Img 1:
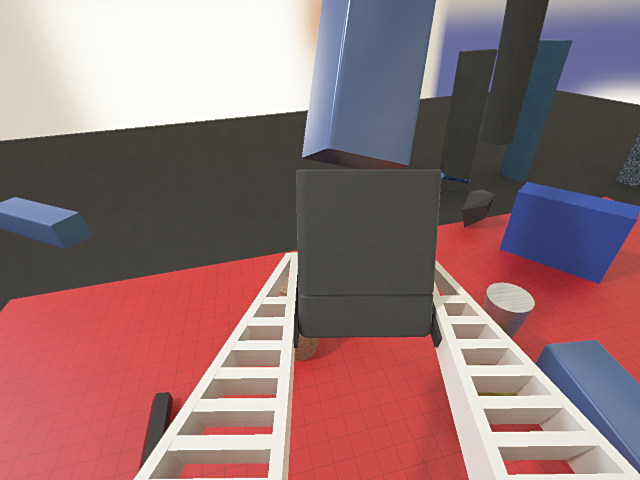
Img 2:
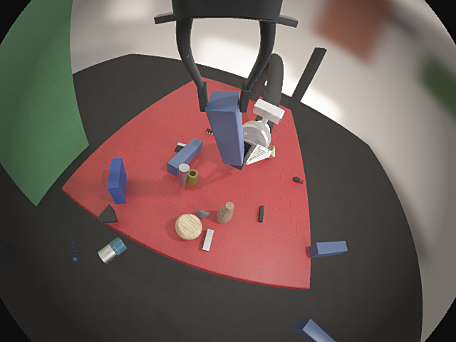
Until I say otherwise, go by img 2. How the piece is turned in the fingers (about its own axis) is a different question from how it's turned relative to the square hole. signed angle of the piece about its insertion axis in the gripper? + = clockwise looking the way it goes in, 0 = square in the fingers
+10°
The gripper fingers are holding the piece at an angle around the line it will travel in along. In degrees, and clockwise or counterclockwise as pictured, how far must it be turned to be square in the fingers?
10 degrees, counterclockwise
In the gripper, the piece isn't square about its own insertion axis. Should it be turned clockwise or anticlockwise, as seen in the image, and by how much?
anticlockwise, 10°
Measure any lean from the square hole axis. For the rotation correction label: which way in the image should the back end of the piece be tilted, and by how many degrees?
Right, 9°
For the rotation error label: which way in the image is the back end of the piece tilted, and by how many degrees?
Left, 9°
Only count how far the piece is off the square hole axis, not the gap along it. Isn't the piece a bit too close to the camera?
Yes
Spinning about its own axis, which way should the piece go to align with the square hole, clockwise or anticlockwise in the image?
It should go clockwise.
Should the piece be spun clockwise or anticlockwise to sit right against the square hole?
clockwise
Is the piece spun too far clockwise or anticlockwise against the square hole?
anticlockwise
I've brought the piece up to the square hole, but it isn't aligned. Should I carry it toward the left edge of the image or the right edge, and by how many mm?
The right edge, 6.2 mm
